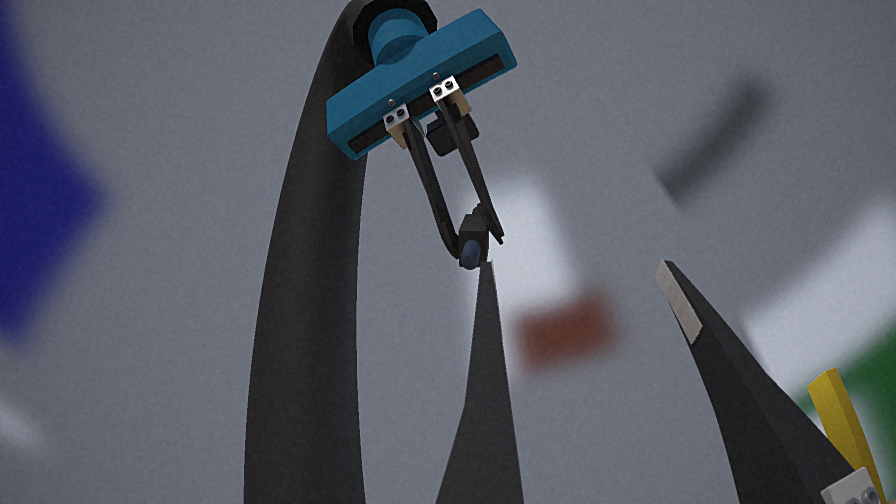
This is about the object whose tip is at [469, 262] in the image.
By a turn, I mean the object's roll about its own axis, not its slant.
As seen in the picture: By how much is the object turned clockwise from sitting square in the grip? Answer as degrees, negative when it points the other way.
28
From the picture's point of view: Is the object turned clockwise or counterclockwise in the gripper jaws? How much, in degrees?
Clockwise, 28 degrees
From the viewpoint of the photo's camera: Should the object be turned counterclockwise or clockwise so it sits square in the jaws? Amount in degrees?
Counterclockwise, 28 degrees
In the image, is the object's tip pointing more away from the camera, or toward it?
Toward
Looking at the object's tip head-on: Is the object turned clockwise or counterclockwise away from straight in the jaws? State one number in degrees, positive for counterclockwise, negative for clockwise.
-28
